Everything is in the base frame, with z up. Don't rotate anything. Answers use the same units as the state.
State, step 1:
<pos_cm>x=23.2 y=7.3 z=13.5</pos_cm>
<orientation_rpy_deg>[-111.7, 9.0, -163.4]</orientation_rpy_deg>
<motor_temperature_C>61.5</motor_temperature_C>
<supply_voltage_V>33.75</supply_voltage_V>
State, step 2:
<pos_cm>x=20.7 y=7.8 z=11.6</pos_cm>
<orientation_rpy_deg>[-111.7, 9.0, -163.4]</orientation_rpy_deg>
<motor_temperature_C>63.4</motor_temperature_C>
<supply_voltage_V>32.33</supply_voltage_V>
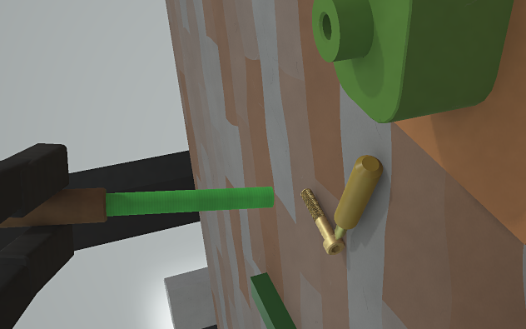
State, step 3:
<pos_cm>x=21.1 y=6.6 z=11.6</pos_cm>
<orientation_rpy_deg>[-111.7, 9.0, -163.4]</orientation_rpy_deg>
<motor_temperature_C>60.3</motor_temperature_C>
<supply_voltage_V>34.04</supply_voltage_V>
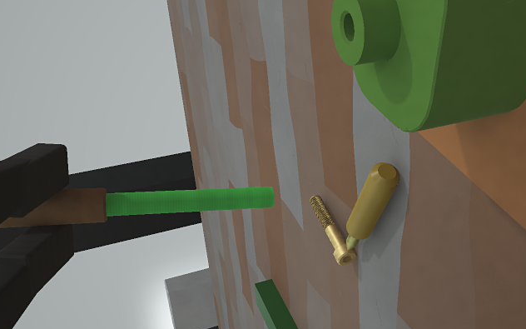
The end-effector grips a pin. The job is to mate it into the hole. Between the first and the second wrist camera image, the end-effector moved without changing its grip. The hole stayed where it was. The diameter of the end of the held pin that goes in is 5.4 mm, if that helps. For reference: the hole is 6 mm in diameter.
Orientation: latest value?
[-111.7, 9.0, -163.4]
